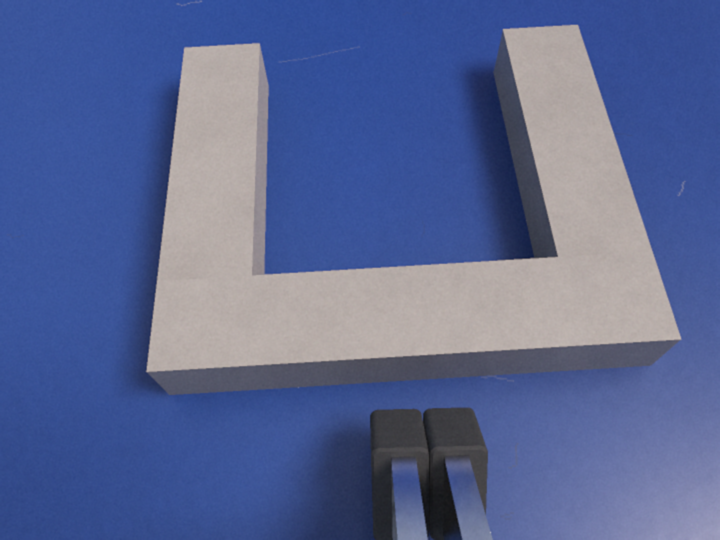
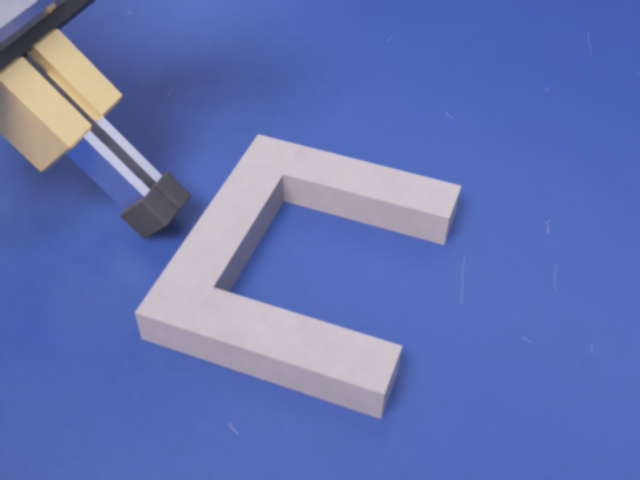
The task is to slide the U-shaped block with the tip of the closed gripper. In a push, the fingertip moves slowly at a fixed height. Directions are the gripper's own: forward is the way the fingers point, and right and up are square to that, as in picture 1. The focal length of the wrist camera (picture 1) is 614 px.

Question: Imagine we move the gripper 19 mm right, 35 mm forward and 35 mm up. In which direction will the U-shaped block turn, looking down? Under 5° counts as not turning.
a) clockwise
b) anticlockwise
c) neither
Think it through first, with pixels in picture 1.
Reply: The push goes from (422, 451) to (485, 239).
In picture 1, it goes mostly up.
The center of mass is at (397, 223).
The push's line passes right of the center of mass.
Pushing up, right of the center of mass, turns it counterclockwise.
Answer: b
